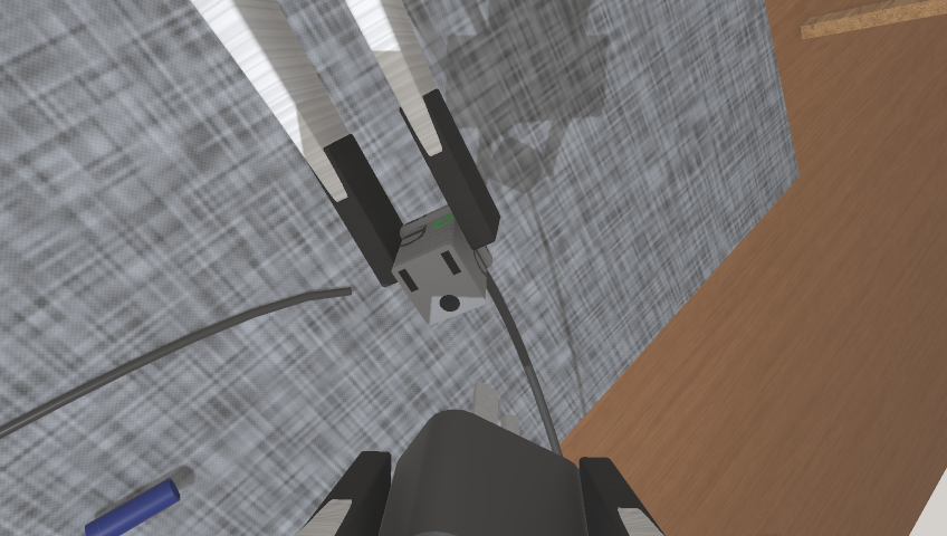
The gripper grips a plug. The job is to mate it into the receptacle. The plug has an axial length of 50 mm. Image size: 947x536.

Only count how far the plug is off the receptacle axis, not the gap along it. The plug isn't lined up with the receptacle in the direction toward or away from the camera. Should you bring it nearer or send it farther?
Nearer

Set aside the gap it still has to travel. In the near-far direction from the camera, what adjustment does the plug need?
Move it nearer the camera.

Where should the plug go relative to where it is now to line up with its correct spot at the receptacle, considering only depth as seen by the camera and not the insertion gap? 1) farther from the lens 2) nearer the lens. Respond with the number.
2

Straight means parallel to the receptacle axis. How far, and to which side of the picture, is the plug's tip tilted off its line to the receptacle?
2° to the right

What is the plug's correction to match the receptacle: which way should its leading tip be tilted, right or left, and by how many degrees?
Left, 2 degrees

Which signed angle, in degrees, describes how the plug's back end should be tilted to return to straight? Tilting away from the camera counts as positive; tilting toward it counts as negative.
+3°

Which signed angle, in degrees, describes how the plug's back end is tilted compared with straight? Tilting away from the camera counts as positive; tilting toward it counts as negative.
-3°

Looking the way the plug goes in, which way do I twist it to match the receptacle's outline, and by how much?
Clockwise, 33°

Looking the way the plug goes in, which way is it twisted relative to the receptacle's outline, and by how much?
Counterclockwise, 33°

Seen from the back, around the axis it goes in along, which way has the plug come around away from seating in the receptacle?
Counterclockwise

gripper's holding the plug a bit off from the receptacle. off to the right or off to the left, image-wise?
to the right

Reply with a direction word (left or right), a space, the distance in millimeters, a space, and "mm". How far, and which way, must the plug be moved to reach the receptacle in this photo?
left 16.8 mm

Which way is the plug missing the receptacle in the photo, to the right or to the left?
It's missing it to the right.
